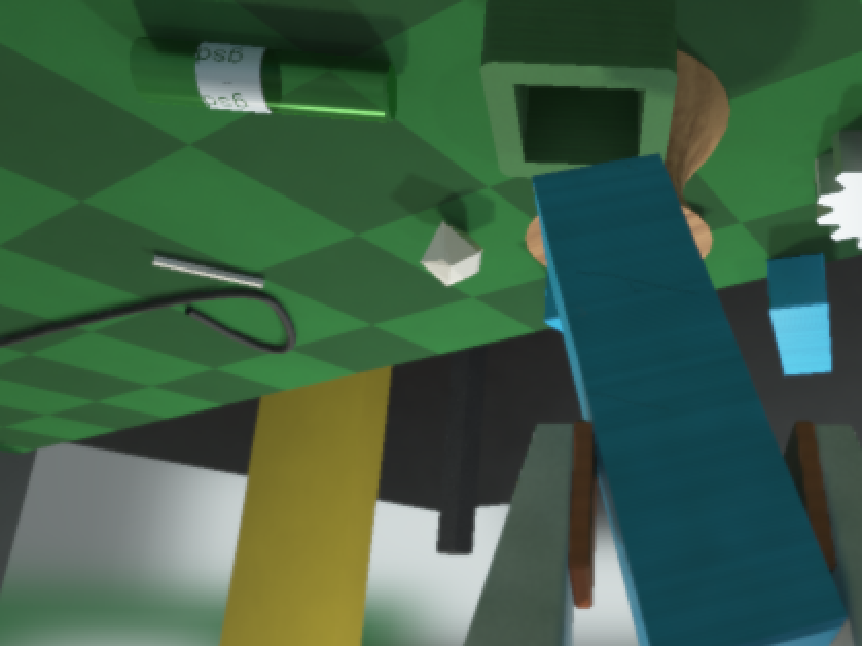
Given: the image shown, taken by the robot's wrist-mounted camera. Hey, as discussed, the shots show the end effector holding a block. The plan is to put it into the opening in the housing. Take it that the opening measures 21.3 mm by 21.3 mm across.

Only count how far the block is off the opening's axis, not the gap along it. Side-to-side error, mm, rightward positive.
3.5 mm
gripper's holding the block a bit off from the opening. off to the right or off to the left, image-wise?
to the right
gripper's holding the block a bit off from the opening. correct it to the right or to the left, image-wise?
to the left
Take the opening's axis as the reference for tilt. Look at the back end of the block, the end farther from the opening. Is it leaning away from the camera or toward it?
Toward it
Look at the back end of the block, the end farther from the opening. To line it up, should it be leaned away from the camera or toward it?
Away
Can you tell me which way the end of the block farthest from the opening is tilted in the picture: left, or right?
Right
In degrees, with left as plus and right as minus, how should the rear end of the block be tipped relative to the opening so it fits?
+12.7°
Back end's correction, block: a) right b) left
b
